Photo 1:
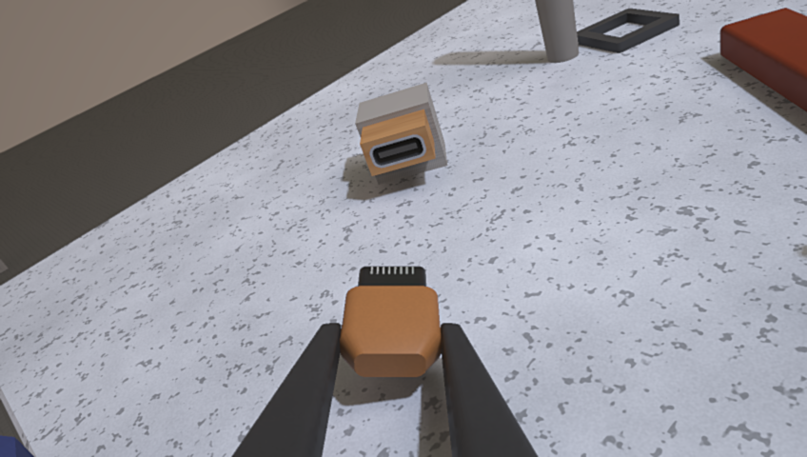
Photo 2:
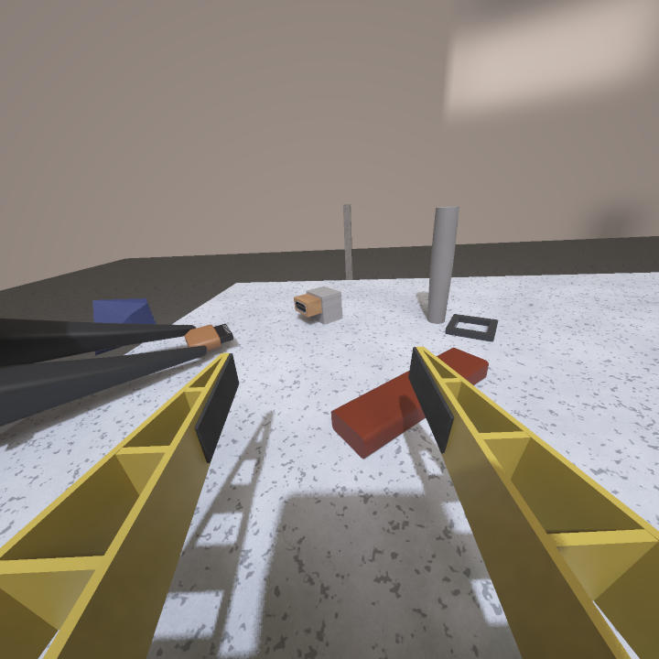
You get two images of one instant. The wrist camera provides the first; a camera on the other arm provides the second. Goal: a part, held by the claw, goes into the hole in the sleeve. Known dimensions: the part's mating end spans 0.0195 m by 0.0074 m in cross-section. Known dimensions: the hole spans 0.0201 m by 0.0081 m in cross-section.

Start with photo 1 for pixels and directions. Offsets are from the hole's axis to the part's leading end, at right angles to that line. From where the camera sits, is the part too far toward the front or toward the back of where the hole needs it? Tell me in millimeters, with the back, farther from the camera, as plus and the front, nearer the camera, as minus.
+4.9 mm

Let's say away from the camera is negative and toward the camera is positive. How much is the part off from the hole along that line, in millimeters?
-4.9 mm

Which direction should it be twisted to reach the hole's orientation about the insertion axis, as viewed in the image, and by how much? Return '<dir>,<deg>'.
counterclockwise,18

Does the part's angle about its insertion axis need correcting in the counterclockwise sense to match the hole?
Yes.
